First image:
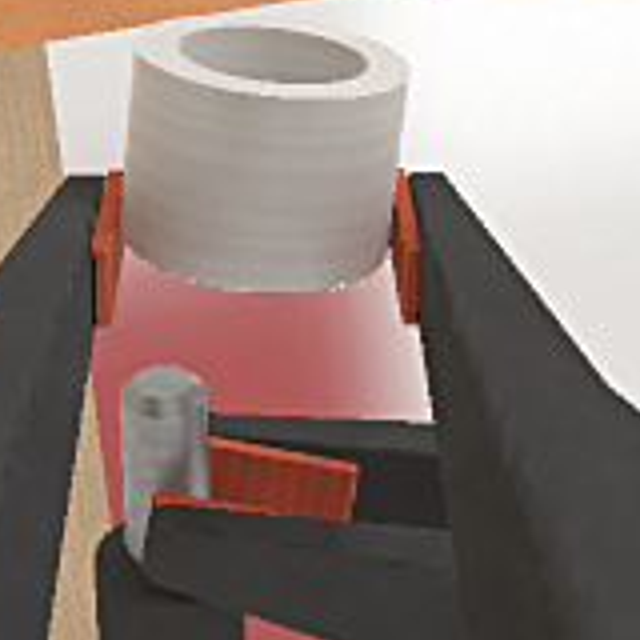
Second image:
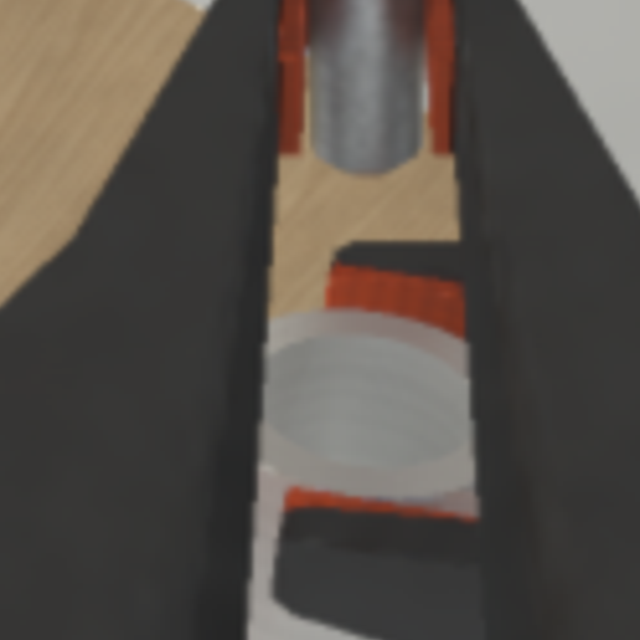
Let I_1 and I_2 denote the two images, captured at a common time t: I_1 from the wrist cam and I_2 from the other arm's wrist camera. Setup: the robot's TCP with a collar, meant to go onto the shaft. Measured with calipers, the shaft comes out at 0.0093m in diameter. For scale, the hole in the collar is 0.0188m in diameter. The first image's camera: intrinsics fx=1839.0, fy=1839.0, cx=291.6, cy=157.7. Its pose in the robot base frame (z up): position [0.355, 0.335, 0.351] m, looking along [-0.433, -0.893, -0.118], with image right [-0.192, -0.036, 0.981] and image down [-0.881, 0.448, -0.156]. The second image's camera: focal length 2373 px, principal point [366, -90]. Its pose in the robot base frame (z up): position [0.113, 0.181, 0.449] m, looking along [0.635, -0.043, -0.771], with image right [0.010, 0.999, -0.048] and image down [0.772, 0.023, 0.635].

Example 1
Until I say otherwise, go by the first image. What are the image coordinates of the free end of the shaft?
[163, 381]

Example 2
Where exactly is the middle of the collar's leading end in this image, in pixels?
[253, 239]

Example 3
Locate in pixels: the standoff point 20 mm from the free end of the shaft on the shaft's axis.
[158, 214]

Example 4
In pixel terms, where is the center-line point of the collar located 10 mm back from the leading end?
[263, 146]

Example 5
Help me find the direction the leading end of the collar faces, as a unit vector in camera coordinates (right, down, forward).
[-0.11, 0.94, 0.33]

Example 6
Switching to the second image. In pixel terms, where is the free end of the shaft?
[366, 156]

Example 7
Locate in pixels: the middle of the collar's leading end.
[366, 398]

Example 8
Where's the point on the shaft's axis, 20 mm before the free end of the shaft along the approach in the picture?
[366, 348]

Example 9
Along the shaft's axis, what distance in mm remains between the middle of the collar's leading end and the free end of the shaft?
17.5 mm

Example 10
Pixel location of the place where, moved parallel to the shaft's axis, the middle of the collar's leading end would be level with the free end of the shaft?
[366, 224]

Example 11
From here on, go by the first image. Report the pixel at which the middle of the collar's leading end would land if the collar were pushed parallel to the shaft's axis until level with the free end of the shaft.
[253, 385]

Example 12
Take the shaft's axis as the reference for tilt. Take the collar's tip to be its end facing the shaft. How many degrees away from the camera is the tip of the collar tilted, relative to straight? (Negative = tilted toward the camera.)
-7°

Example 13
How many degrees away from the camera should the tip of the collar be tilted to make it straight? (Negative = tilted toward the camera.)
7°

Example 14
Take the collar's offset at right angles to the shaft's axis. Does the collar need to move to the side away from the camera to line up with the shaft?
Yes

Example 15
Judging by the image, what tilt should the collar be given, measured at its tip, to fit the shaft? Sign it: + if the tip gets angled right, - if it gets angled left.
6°

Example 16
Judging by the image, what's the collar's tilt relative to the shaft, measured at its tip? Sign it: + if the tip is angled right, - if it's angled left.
-6°

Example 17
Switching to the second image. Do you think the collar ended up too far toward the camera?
Yes

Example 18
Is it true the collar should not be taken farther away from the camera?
No
